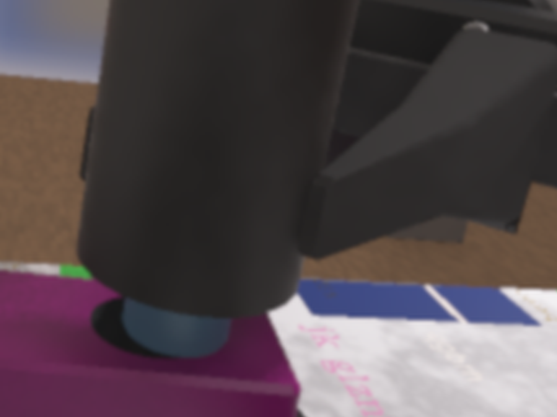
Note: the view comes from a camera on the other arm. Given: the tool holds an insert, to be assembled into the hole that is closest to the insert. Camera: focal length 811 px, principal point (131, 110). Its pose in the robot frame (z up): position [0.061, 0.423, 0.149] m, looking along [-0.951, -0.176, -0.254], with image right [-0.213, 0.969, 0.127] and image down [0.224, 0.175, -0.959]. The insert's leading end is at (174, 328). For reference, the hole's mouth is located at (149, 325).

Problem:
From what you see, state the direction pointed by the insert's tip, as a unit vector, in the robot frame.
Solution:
[0.01, -0.01, -1.00]
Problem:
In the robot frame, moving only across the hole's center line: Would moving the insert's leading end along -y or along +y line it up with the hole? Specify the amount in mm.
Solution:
-y, 3.3 mm
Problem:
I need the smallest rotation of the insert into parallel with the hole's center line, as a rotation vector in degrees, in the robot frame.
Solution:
[0, 0, 0]
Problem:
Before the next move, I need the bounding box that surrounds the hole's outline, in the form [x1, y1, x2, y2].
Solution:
[90, 295, 208, 358]
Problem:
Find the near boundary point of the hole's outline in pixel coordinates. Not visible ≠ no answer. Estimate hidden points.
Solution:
(142, 356)
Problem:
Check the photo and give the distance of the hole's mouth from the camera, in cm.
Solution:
10.6 cm
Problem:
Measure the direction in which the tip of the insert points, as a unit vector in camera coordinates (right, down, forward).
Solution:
[-0.14, 0.96, 0.25]
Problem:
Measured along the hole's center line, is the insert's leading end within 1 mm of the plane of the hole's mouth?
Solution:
yes
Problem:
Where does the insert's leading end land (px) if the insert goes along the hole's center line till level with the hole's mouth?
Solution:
(174, 333)
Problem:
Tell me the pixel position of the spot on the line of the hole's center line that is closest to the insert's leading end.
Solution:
(150, 320)
